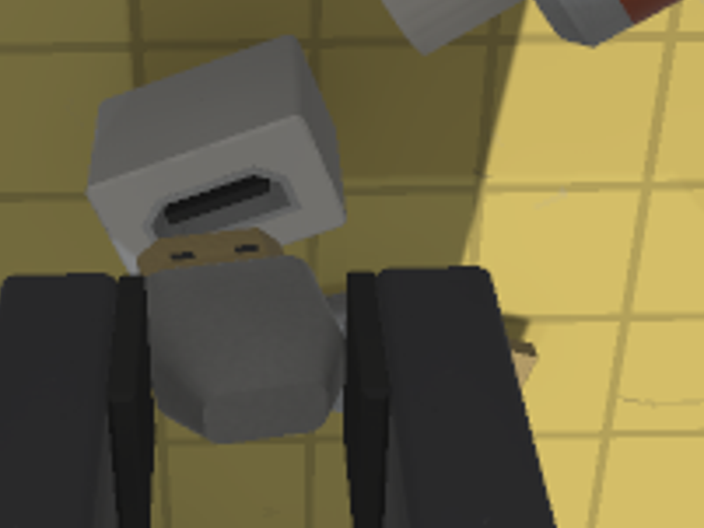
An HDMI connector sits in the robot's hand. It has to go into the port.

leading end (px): (207, 252)
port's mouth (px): (217, 208)
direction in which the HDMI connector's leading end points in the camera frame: [-0.19, -0.43, 0.88]
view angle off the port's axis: 34°
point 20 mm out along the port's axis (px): (216, 329)
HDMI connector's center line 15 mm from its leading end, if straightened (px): (206, 349)
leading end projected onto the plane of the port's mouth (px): (208, 202)

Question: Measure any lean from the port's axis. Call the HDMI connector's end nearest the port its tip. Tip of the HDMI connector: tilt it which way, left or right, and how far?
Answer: 10° to the right

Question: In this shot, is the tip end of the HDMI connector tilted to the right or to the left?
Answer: It's tilted to the left.

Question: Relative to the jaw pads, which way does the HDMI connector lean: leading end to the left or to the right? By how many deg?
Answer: 11° left

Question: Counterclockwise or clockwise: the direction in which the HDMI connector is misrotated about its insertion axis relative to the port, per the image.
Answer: clockwise

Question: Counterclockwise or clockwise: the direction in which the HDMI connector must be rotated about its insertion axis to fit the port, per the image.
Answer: counterclockwise

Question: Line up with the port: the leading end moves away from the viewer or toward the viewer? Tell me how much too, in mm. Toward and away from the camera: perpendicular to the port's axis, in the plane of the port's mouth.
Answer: 0.7 mm away

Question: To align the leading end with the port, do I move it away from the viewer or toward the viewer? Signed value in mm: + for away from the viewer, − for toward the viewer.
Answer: 0.7

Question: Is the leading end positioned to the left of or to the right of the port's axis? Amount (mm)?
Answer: 0.9 mm left

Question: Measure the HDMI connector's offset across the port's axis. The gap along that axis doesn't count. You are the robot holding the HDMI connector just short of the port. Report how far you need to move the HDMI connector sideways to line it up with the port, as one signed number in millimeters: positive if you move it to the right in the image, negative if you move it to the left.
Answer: +0.9 mm

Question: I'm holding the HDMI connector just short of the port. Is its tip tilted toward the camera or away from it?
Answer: Away from the camera.
